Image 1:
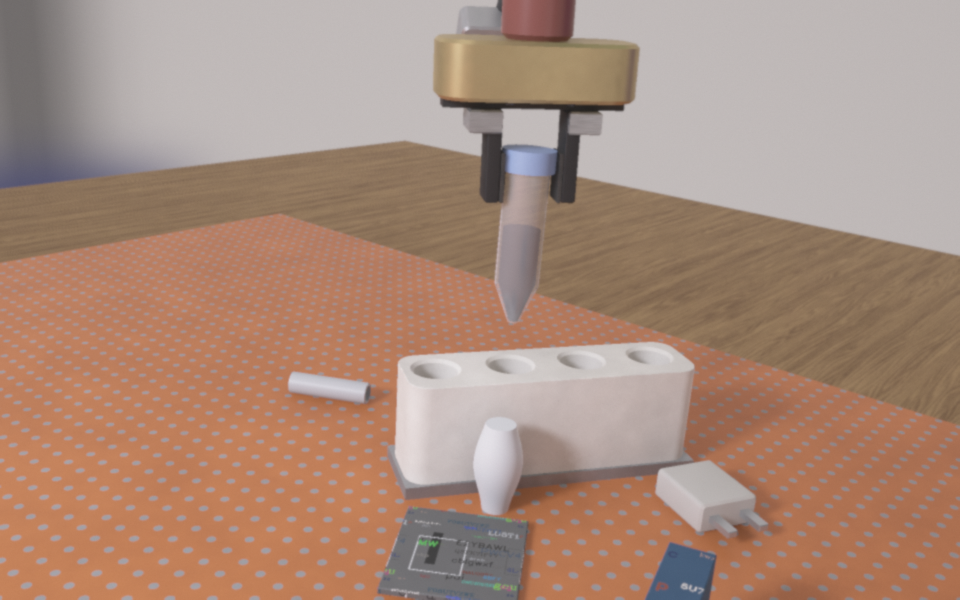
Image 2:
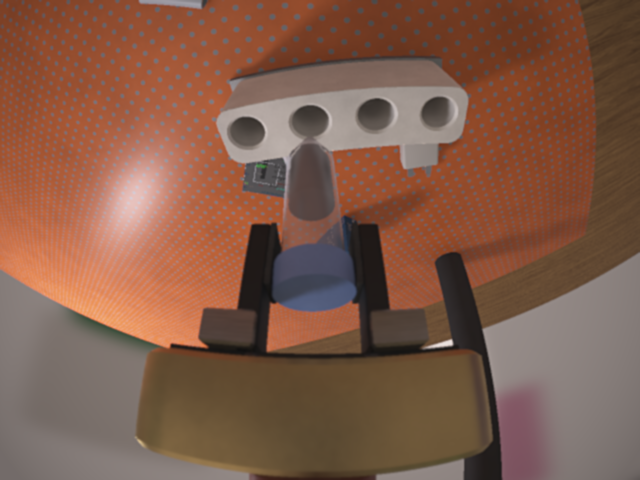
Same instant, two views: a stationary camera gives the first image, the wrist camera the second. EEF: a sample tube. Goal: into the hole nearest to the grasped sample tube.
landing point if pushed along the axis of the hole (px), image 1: (509, 362)
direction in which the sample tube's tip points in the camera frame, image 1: [-0.08, 0.95, 0.30]
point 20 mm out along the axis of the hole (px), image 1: (512, 334)
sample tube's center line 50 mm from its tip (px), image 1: (520, 243)

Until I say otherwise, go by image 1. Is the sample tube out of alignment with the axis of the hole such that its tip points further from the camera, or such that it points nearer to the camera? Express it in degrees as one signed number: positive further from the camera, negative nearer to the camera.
-1

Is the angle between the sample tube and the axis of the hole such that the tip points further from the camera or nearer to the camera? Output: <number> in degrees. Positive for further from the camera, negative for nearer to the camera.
-1
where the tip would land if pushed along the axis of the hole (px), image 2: (310, 120)
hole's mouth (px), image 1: (510, 364)
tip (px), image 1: (512, 321)
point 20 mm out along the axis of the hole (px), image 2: (310, 136)
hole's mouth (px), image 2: (310, 122)
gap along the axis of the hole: 28.0 mm

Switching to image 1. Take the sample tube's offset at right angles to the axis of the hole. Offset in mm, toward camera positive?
-1.7 mm

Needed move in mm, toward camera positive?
1.7 mm
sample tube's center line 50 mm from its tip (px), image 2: (311, 192)
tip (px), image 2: (309, 140)

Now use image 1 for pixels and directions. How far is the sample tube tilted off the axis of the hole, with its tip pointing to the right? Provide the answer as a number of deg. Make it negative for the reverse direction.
-1

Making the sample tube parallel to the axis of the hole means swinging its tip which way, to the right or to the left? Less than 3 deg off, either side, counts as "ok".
ok

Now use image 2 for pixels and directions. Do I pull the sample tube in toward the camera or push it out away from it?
Push it out away from the camera, 1.8 mm.

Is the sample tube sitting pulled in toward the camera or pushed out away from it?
Pulled in toward the camera, 1.8 mm.

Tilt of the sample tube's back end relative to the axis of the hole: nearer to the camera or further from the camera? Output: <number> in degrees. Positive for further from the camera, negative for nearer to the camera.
-1

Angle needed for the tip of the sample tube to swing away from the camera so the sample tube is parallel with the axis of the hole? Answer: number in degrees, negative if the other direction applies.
-1
